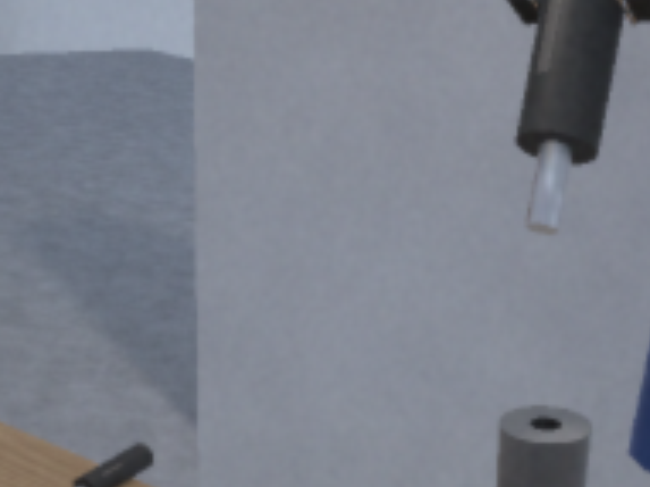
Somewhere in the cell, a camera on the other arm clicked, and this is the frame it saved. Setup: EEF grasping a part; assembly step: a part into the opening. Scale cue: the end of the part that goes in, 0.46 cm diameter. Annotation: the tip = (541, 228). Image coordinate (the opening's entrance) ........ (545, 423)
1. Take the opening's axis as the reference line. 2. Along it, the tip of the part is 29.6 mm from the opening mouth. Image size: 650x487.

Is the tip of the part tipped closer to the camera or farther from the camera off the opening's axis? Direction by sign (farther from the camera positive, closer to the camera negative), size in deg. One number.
-30
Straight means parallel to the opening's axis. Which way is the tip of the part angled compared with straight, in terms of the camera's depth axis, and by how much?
Toward the camera, 30°
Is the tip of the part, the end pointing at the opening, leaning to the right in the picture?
No
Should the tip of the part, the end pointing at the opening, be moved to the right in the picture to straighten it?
Yes
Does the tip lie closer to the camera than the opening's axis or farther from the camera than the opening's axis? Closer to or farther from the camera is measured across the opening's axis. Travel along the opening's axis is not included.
Closer
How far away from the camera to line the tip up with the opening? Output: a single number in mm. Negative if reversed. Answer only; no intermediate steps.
3
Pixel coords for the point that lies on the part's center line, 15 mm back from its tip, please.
(562, 118)
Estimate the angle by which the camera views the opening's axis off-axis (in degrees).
67
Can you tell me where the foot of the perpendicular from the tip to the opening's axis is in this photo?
(560, 224)
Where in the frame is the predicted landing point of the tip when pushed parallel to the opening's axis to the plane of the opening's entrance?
(528, 430)
